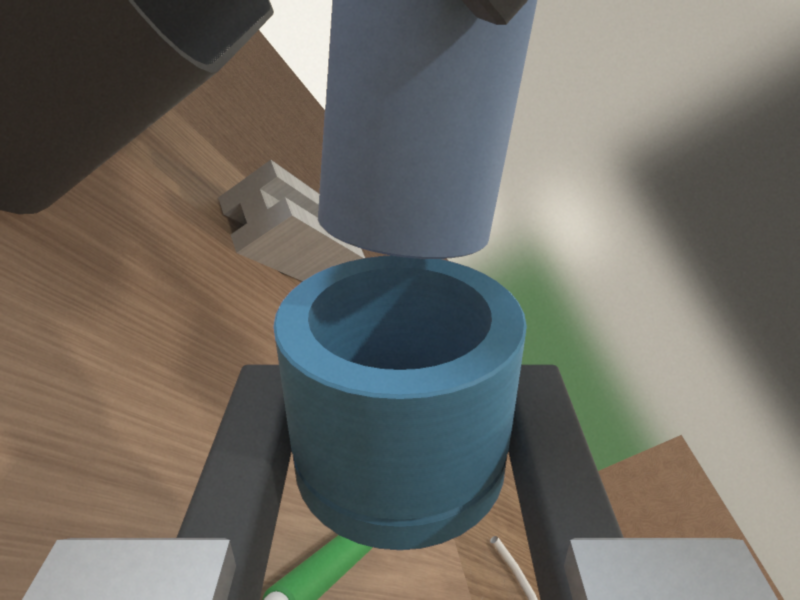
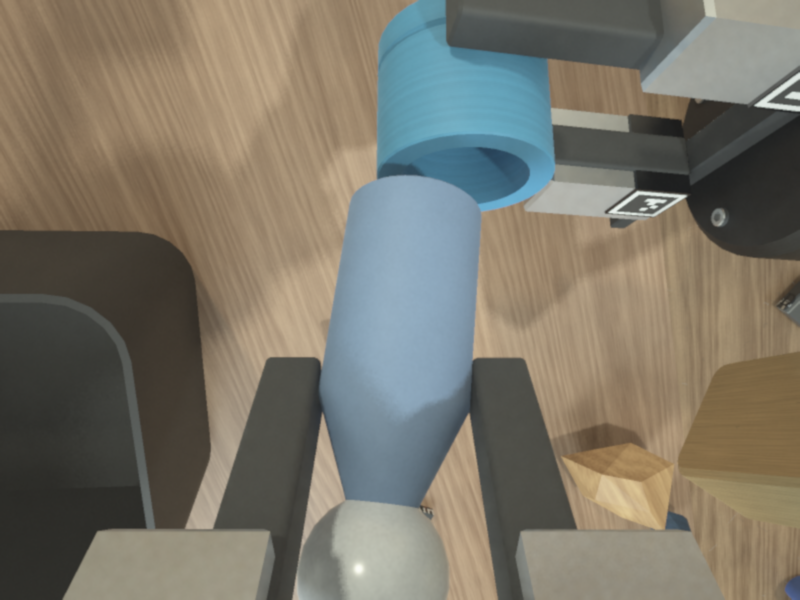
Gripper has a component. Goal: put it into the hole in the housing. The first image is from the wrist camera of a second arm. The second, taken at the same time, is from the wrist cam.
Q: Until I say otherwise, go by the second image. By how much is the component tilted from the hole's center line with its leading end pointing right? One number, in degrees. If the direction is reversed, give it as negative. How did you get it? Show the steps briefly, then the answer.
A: Leading end at (415, 212)
50 mm back along its center line: (386, 460)
If it were straight, that would be at (416, 463)
The difference has a component of 26.6 px left
At about 5.54 px/mm, that's 26.6 / 5.54 = 4.8 mm
Its tail end leans asin(4.8 / 50) = 6° that way, so its leading end points right
=> 6

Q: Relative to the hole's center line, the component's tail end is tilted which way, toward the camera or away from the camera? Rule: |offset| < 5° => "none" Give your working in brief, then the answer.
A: If it were straight, the component would be seen about 67° from end-on
It's seen about 59° from end-on
Its tail end leans 67 - 59 = 8° toward the camera, so its leading end points away from the camera
=> toward

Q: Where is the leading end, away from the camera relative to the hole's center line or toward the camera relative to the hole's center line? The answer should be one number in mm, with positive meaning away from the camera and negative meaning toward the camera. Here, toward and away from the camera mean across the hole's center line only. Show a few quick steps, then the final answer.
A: The second image: leading end at (415, 212), hole at (464, 179)
The first image: leading end at (403, 228), hole at (399, 311)
Let g be the gap along the axis, d the offset away from the second image's camera, and s the offset to the right in the second image
s ≈ -10.4 mm
In the second image it looks 6.2 mm out along the axis: 0.9 g + 0.44 d + 0.02 s = 6.2
In the first image it looks 0.6 mm across the axis (right is positive): -0.97 d + 0.24 s = 0.6
Solving: g = 8.7 mm, d = -3.2 mm
=> -3.2

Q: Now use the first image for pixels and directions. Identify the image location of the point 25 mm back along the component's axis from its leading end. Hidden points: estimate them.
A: (425, 60)

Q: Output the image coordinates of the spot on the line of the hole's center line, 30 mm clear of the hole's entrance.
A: (399, 108)

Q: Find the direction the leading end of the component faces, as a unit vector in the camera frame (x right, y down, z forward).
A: [-0.12, 0.90, 0.41]

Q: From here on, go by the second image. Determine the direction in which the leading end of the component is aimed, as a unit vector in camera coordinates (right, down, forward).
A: [0.11, -0.92, 0.38]

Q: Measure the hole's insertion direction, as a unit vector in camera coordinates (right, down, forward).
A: [0.00, -0.97, 0.24]

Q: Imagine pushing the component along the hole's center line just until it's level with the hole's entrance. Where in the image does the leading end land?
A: (415, 174)

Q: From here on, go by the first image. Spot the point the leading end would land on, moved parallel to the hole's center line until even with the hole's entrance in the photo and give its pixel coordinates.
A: (403, 276)
